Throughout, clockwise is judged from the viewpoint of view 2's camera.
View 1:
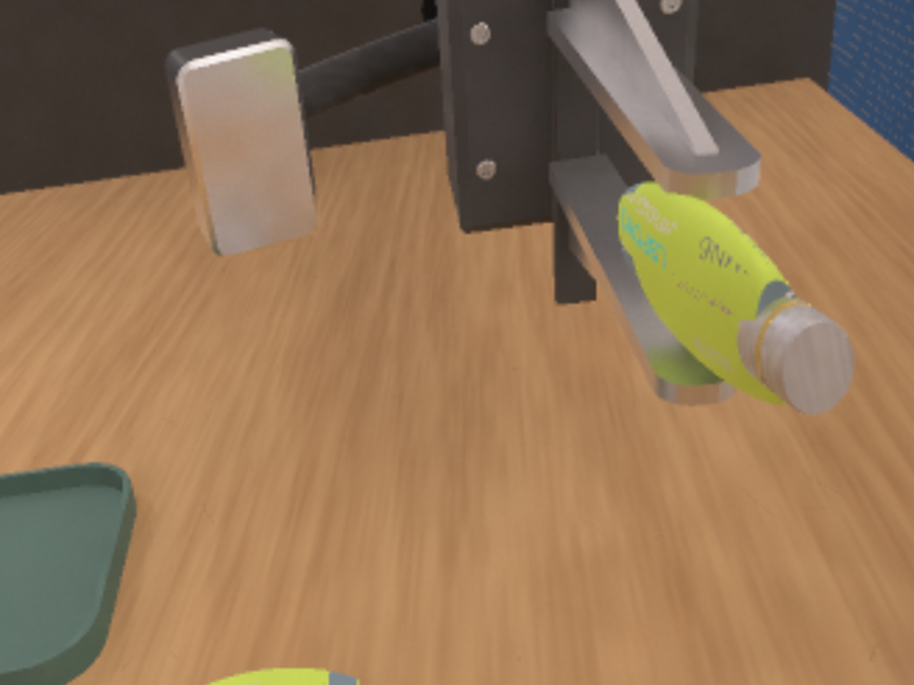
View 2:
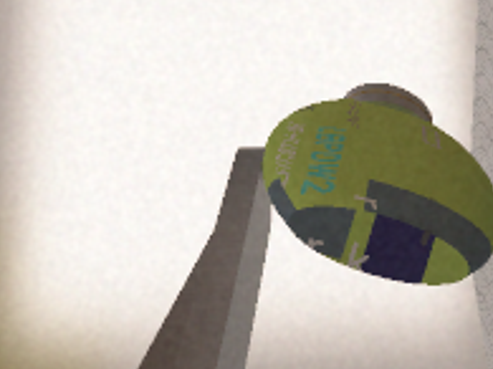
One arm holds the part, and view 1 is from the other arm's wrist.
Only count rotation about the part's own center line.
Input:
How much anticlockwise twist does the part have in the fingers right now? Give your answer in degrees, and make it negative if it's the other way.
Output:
-17
